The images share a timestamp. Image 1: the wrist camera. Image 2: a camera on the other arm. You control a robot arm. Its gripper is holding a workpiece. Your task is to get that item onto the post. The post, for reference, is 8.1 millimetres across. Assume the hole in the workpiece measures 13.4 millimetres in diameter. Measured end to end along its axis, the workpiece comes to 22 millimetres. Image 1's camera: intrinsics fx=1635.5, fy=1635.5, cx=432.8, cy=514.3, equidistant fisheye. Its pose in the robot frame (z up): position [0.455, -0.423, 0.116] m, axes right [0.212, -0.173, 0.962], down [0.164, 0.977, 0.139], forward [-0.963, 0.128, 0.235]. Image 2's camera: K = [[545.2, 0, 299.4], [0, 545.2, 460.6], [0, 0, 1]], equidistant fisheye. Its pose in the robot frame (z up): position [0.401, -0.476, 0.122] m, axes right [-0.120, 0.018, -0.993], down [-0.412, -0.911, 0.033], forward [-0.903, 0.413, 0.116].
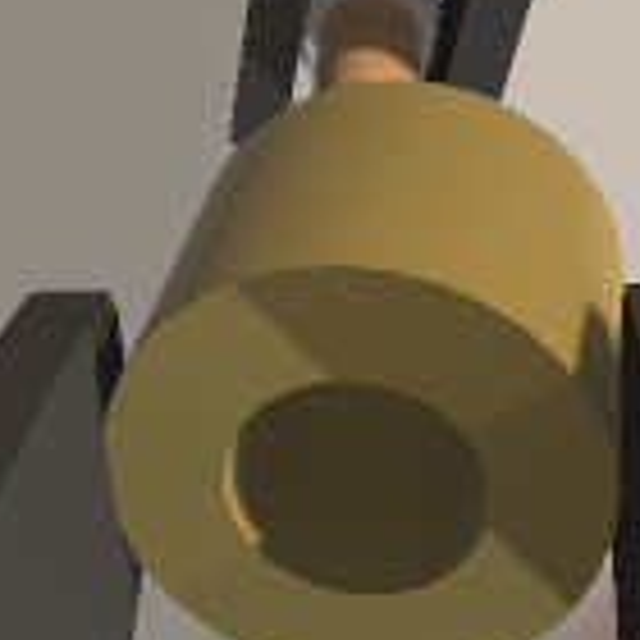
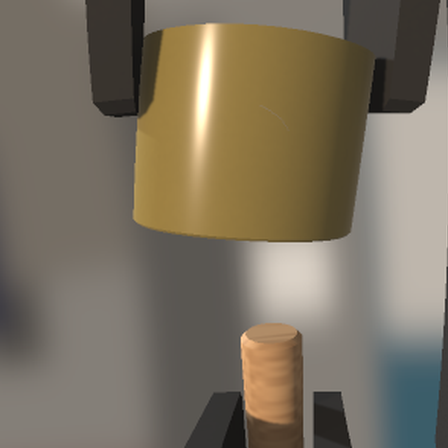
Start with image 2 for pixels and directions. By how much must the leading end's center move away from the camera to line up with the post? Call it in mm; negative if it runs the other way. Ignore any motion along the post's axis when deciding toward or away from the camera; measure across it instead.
0
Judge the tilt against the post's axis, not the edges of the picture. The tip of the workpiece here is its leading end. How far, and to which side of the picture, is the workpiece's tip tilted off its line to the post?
7° to the left
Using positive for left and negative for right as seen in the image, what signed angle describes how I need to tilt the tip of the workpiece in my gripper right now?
-7°
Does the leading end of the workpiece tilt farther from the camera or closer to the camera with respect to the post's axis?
closer
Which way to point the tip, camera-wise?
Away from the camera.
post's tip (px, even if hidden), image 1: (363, 163)
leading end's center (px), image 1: (408, 275)
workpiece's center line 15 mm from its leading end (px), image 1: (373, 417)
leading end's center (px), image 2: (242, 220)
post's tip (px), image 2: (271, 332)
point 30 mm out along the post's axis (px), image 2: (263, 97)
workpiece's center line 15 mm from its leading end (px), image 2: (253, 98)
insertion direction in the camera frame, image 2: [0.01, 0.80, 0.60]
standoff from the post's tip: 15 mm
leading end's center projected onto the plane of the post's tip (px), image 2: (248, 332)
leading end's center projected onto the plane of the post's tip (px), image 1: (406, 172)
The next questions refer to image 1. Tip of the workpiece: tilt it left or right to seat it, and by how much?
Left by 7°
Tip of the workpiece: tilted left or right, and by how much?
Right by 7°
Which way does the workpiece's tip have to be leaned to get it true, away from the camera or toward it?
Away
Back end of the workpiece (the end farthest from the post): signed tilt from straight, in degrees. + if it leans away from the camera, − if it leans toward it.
2°
